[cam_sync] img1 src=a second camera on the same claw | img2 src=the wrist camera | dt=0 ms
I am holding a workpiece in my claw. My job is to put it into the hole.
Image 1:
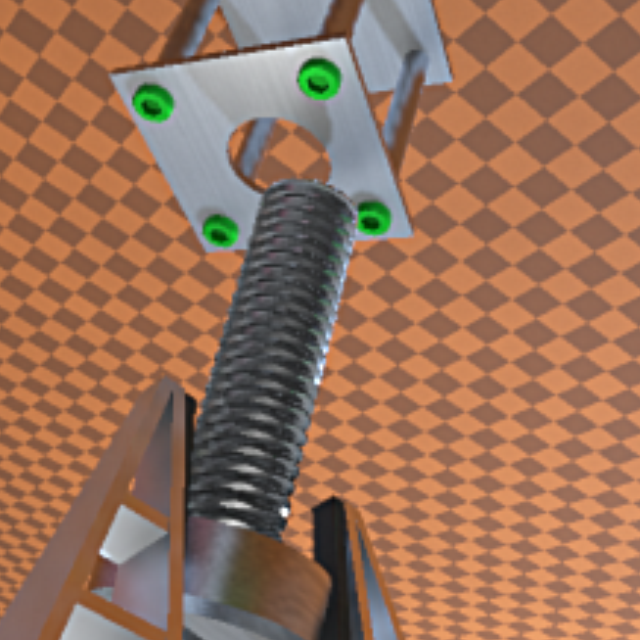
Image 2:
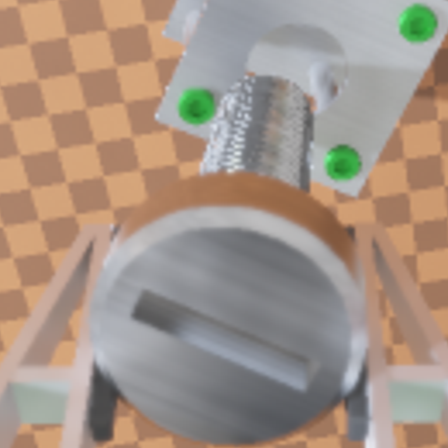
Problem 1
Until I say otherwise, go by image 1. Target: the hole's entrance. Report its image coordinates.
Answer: [278, 160]
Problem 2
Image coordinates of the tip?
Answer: [310, 208]
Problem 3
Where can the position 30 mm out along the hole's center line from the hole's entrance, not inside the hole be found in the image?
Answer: [227, 299]
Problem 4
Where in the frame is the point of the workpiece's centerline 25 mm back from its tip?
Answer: [274, 344]
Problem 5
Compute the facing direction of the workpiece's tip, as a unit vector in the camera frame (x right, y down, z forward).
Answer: [0.21, -0.87, 0.45]
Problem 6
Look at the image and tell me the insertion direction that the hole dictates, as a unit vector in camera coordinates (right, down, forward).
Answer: [0.24, -0.79, 0.56]
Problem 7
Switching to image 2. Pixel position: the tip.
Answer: [265, 117]
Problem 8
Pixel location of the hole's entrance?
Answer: [297, 71]
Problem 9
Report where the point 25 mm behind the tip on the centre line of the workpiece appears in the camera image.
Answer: [255, 177]
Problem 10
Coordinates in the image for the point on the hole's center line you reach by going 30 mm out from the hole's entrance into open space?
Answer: [312, 149]
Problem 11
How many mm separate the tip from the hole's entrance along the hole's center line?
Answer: 8.4 mm
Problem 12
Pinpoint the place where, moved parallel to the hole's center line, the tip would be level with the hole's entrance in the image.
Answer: [263, 97]
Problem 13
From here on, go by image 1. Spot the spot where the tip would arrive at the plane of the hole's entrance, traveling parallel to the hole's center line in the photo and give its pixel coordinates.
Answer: [322, 172]
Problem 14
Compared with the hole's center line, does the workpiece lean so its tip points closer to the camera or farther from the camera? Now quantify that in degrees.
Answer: 7.0° closer
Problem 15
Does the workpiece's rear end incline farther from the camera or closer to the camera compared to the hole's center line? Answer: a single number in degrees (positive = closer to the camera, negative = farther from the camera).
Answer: -7.0
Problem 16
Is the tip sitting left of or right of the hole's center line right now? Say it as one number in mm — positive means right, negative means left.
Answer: 7.2
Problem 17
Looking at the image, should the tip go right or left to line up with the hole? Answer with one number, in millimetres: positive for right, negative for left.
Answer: -7.2
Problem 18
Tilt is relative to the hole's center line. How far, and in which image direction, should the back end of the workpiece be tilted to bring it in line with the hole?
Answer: 3.1° to the left
